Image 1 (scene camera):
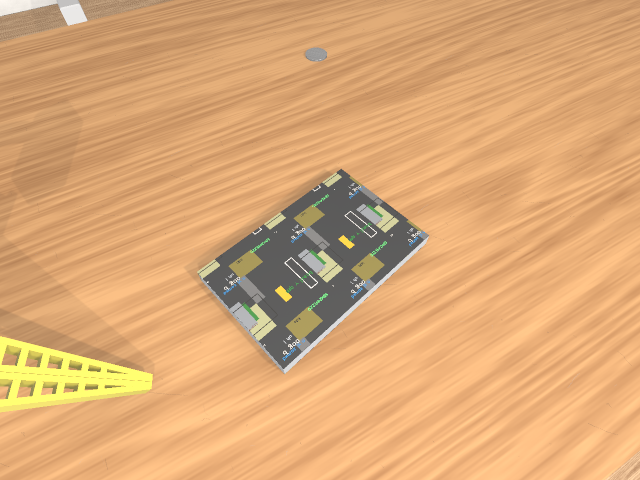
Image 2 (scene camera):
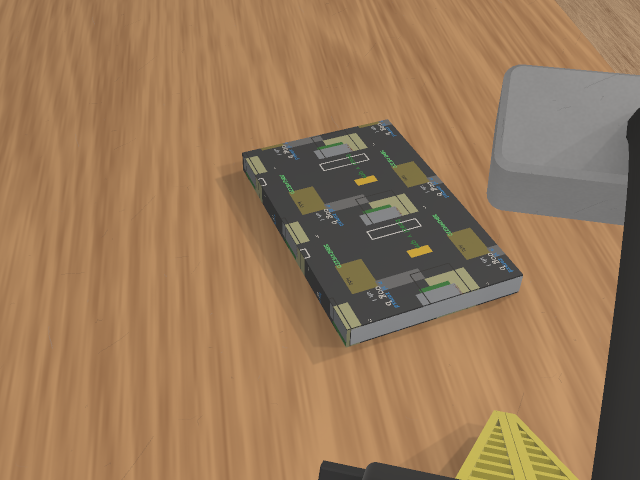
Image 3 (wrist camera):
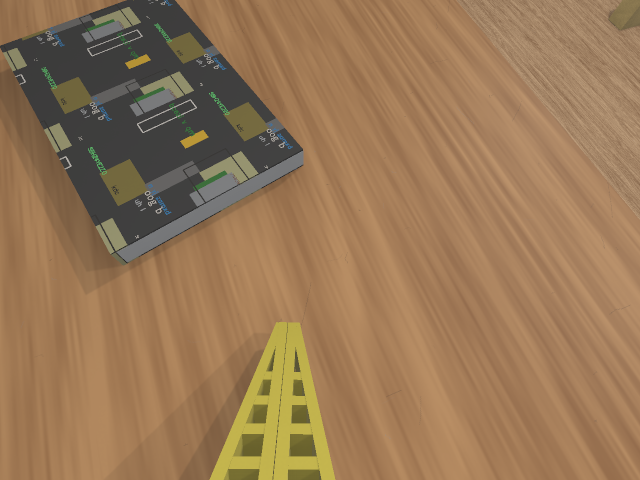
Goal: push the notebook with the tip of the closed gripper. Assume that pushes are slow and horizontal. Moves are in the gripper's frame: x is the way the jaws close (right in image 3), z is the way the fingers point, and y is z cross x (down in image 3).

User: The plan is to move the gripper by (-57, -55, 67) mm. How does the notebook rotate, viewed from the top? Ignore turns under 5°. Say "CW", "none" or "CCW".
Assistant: none

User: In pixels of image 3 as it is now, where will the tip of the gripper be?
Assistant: (177, 149)

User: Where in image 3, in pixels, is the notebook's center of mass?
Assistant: (146, 103)
